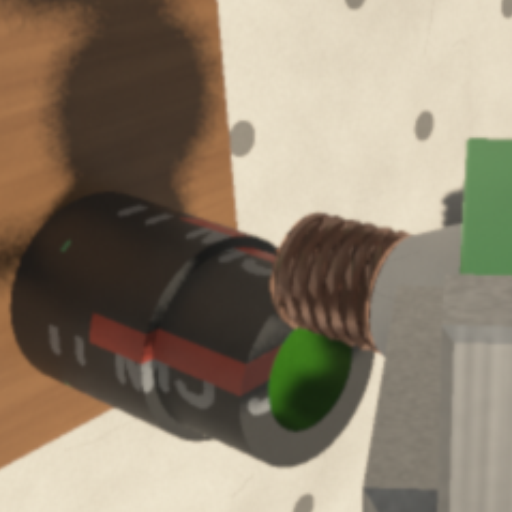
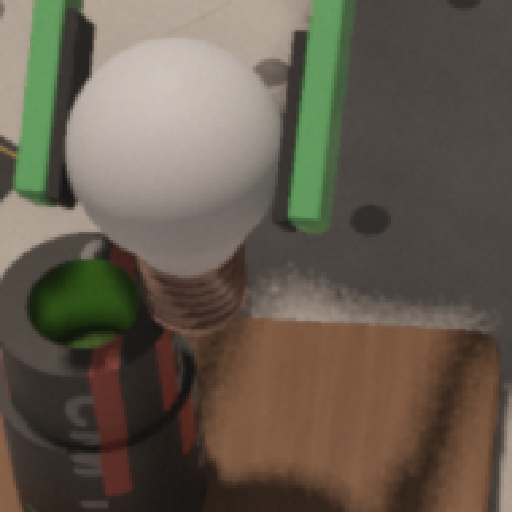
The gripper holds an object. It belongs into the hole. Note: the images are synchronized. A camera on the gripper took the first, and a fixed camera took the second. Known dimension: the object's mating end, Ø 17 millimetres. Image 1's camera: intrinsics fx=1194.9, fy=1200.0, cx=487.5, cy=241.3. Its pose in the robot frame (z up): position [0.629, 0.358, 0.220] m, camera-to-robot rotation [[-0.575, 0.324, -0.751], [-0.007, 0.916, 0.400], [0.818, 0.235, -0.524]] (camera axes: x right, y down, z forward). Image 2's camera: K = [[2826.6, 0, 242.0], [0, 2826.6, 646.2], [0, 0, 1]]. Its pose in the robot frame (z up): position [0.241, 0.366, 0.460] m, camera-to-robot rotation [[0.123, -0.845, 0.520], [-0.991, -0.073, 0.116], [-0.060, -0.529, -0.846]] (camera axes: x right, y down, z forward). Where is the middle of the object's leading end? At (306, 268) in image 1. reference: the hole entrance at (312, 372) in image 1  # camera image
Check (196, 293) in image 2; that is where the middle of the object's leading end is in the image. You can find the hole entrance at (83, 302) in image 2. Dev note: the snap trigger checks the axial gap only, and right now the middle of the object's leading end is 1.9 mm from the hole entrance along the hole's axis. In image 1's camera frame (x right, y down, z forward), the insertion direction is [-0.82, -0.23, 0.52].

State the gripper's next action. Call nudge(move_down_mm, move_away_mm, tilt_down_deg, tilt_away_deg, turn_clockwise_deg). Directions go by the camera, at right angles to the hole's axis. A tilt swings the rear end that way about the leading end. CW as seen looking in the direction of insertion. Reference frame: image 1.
nudge(13.7, 12.0, 3, -4, 0)
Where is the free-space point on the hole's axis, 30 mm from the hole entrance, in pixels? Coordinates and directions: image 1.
(476, 438)
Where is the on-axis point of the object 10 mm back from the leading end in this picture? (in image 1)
(364, 284)
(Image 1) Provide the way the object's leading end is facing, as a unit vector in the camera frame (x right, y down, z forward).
[-0.86, -0.21, 0.46]
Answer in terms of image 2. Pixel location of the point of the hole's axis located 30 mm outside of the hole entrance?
(61, 176)
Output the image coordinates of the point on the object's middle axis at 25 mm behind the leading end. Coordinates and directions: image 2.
(182, 198)
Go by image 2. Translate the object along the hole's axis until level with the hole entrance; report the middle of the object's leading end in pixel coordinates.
(197, 301)
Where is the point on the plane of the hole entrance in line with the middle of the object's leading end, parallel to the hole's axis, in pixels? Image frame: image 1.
(297, 265)
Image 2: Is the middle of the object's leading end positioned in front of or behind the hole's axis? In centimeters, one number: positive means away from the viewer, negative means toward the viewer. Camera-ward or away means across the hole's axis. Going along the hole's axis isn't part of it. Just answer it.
-0.29
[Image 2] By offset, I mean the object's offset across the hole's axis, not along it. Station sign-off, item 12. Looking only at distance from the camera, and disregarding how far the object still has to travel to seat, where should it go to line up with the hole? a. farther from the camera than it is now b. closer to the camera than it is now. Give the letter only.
a
